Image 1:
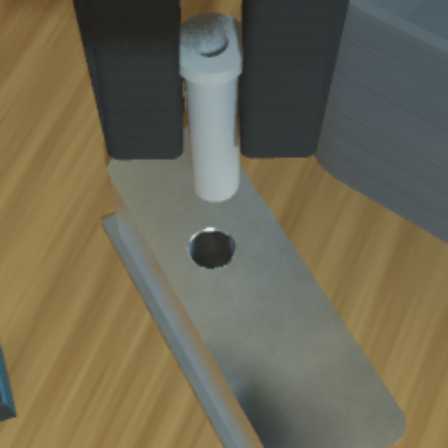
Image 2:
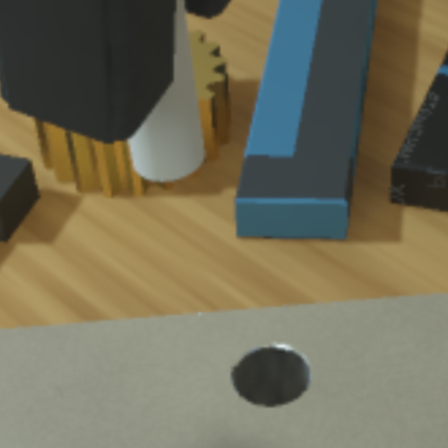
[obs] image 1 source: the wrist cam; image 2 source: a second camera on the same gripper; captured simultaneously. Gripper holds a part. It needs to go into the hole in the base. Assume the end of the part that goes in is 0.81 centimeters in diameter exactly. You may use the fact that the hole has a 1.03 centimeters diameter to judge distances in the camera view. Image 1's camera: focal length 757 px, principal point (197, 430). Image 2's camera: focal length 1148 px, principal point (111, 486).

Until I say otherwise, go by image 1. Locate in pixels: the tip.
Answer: (215, 182)

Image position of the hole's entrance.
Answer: (211, 248)

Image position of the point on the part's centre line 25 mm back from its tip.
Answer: (211, 71)

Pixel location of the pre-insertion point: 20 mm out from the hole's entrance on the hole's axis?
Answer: (211, 187)

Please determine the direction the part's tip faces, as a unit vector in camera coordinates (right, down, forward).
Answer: [0.05, 0.33, 0.94]

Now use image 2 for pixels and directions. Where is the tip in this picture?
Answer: (168, 157)

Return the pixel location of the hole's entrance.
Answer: (271, 374)

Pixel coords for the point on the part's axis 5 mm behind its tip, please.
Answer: (162, 120)

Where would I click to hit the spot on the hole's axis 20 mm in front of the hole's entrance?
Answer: (266, 268)

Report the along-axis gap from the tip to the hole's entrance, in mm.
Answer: 34.4 mm

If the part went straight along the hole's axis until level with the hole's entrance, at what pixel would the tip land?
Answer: (195, 356)

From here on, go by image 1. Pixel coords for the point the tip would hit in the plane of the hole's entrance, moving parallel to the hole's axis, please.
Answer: (215, 290)

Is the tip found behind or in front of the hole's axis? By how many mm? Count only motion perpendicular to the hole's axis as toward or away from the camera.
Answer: In front, 10.9 mm

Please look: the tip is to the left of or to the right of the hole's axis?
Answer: Right

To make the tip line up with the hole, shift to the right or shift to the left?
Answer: Left

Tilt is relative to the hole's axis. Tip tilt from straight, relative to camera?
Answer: 3° away from the camera.

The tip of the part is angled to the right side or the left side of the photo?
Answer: It is angled to the right side.

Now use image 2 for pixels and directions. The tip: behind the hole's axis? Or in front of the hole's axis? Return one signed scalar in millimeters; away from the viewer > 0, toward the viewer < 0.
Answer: 4.5
